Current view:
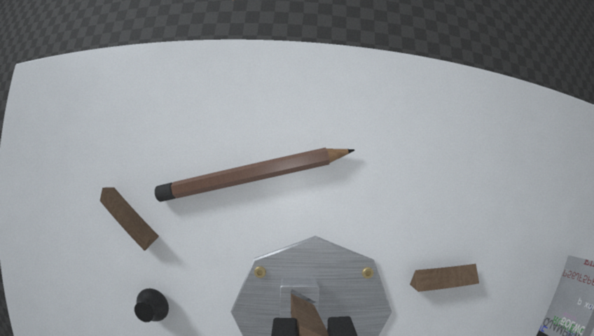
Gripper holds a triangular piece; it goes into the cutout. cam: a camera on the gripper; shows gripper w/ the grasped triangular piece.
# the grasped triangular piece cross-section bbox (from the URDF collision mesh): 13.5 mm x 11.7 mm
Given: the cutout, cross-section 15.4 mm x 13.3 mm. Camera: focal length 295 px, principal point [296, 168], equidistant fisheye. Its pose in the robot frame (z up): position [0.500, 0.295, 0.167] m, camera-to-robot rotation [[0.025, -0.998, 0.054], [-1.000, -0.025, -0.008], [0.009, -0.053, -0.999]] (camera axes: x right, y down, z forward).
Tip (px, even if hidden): [298, 305]
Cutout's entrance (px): [299, 301]
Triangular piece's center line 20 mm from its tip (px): [302, 318]
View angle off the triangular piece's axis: 19°
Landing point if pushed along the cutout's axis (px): [298, 298]
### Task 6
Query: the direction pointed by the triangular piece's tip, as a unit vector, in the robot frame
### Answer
[-0.10, 0.08, -0.99]
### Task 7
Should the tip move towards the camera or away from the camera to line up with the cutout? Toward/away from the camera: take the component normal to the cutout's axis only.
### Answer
Away
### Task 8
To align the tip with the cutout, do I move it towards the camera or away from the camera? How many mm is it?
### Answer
2 mm away
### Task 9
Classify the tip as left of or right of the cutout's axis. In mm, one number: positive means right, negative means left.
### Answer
0
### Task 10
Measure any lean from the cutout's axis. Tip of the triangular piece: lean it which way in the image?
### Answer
Right
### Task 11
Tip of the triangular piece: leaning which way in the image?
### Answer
Left
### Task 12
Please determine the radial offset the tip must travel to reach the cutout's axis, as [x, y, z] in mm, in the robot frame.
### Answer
[-2.1, -0.6, 0.0]
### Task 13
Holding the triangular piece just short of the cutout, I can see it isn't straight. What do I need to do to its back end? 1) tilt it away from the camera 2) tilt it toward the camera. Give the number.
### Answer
1
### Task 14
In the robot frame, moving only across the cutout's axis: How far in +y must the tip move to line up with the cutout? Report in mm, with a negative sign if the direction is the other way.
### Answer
-1
